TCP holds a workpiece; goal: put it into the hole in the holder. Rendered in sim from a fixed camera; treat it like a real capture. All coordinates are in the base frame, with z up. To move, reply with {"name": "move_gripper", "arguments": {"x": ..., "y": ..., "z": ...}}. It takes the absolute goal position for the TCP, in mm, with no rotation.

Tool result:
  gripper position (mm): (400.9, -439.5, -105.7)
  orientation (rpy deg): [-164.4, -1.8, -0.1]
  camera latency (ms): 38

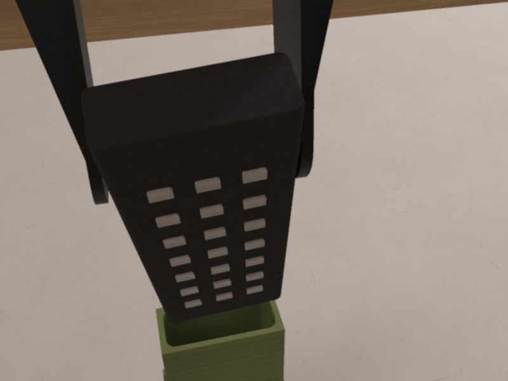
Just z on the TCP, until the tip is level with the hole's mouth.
{"name": "move_gripper", "arguments": {"x": 400.9, "y": -439.5, "z": -132.8}}
